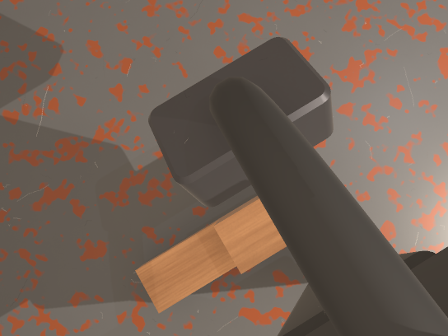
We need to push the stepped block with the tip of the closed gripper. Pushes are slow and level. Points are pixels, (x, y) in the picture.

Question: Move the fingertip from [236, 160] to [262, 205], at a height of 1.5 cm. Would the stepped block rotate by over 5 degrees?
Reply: Yes

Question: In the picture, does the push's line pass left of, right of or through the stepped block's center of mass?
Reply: Right of it

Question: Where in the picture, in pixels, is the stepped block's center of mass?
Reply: [239, 236]
